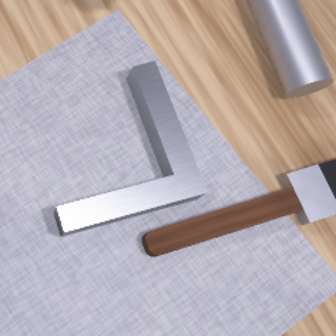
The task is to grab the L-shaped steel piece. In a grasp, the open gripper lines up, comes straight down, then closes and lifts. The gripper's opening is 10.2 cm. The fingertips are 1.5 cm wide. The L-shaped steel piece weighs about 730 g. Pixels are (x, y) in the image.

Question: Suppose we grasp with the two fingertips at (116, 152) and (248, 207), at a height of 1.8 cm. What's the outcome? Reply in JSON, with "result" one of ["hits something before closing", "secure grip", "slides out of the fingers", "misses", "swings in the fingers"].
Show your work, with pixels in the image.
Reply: Way in: clear.
The fingers overlap it by 0.7 cm from their tips.
Width at the pads: 3.5 cm
Once gripped, the pads press on it about 20° from head-on.
Weight: about 730 g
Center of mass: (143, 164), 3.0 cm horizontally from the middle of where it's gripped
The pads can hold that.
Answer: {"result": "secure grip"}
